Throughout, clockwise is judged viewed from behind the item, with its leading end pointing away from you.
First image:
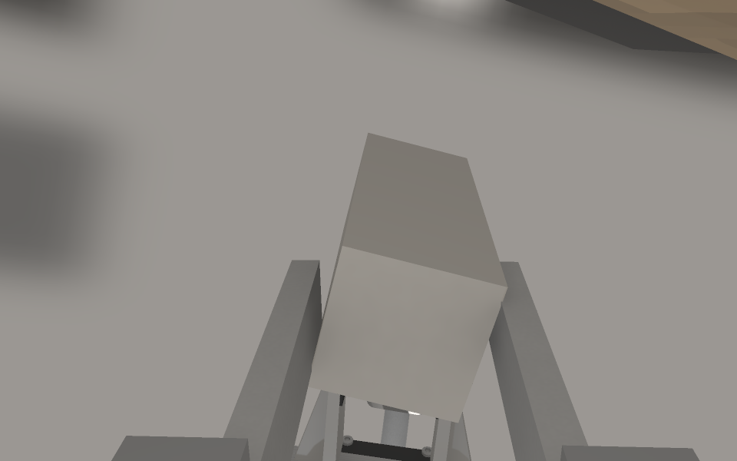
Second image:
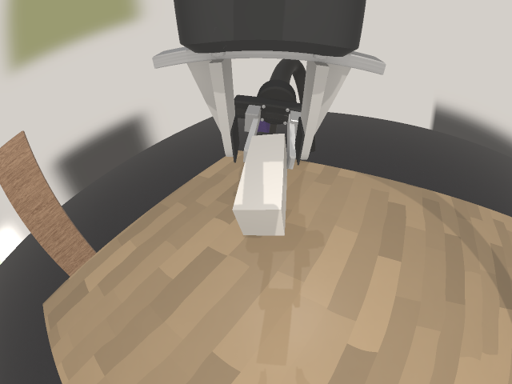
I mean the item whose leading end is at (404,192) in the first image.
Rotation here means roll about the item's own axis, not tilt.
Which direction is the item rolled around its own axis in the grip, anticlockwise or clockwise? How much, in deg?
Clockwise, 14.9 degrees
